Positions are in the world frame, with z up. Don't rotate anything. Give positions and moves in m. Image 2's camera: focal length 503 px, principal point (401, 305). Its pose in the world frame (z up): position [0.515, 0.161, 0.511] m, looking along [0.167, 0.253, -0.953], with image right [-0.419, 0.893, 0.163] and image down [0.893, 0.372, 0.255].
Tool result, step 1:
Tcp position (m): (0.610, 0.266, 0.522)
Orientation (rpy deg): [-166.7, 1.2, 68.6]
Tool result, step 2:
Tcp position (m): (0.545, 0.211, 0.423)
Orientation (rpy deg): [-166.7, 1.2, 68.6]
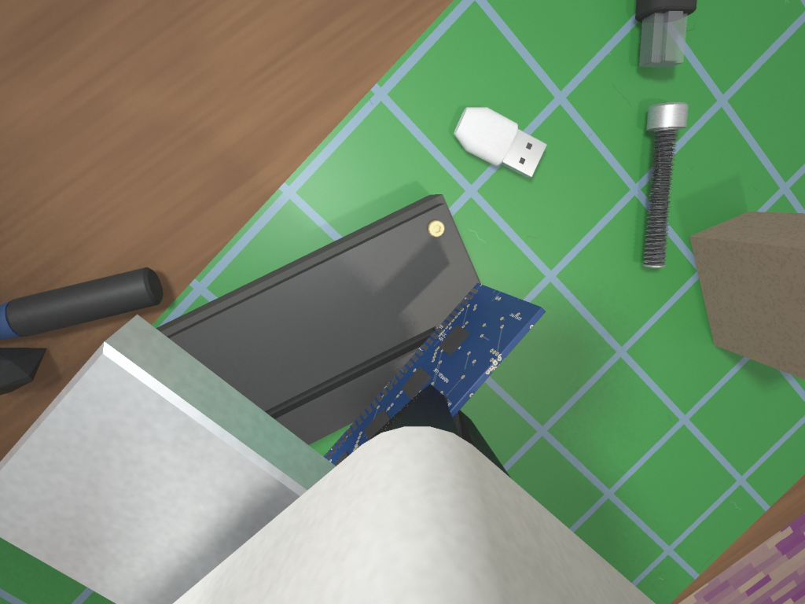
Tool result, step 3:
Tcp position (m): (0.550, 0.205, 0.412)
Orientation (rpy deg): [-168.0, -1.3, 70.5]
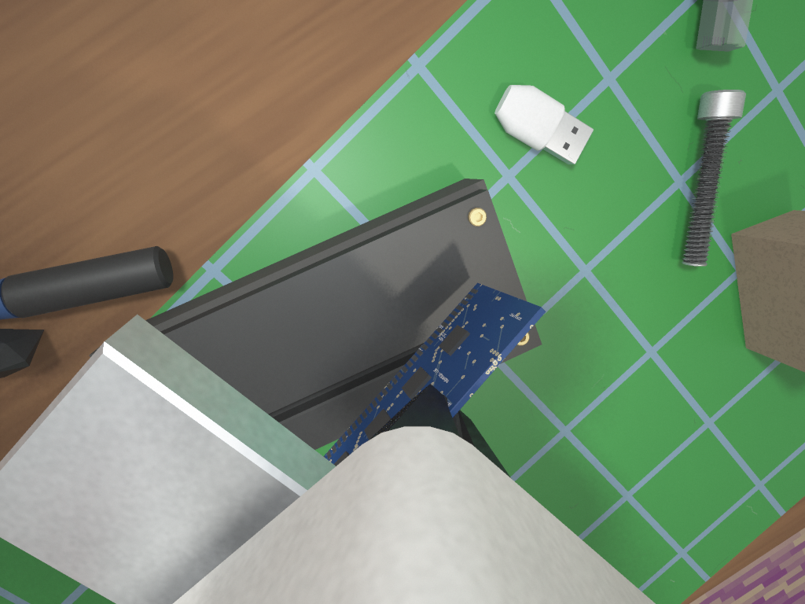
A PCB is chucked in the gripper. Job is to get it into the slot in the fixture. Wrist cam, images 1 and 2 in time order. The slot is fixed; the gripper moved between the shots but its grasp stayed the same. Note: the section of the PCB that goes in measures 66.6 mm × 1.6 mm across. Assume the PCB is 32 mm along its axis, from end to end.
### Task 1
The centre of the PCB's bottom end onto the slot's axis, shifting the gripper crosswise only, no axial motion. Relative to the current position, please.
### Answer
(0.007, -0.006, 0.000)
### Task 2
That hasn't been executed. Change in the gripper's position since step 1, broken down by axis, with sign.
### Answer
(-0.060, -0.061, -0.110)
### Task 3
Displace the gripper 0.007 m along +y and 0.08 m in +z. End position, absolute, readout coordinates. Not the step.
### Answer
(0.550, 0.212, 0.492)
